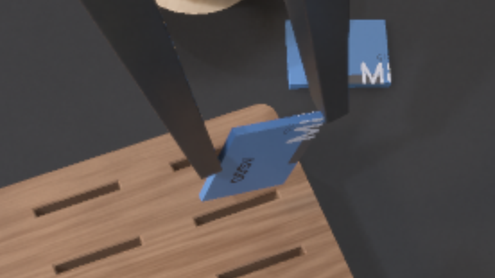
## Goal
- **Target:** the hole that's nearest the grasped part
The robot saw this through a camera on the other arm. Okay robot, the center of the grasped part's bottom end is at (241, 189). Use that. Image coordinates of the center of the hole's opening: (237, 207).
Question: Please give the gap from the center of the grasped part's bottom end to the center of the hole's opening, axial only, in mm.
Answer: 12.7
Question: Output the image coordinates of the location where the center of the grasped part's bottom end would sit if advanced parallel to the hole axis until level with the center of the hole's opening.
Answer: (240, 212)
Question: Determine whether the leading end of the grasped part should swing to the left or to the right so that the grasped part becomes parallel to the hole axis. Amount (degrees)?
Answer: 15° right
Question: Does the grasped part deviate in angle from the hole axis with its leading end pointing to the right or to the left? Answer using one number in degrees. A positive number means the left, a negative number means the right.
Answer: 15
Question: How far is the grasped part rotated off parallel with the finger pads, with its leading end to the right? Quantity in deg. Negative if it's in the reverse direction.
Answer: -25
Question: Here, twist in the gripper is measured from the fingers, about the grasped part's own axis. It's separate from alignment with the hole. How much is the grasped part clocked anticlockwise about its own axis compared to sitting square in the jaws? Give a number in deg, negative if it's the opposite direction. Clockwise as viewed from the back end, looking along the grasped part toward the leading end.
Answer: -2
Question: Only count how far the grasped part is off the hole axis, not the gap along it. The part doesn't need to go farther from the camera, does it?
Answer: Yes, it does.
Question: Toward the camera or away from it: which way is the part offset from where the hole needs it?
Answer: Toward
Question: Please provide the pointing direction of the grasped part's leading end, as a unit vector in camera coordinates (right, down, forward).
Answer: [-0.26, 0.31, 0.91]
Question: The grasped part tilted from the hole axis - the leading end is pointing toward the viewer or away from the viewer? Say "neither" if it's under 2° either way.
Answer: neither
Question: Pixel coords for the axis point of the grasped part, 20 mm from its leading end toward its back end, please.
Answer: (264, 149)
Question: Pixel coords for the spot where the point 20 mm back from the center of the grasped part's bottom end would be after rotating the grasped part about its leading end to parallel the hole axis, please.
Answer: (243, 148)
